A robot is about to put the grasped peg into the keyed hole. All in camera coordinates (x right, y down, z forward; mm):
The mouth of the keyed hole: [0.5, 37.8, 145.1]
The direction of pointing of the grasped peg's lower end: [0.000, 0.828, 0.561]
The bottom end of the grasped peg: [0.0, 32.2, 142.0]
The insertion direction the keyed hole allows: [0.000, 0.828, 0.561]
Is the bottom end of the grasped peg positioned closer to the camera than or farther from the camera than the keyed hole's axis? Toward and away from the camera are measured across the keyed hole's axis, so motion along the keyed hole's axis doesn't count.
farther
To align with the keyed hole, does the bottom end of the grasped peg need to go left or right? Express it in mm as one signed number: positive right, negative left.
0
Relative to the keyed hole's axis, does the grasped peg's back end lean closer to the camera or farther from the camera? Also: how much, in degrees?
0°
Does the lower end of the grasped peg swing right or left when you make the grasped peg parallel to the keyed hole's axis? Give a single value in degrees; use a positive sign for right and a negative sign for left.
0
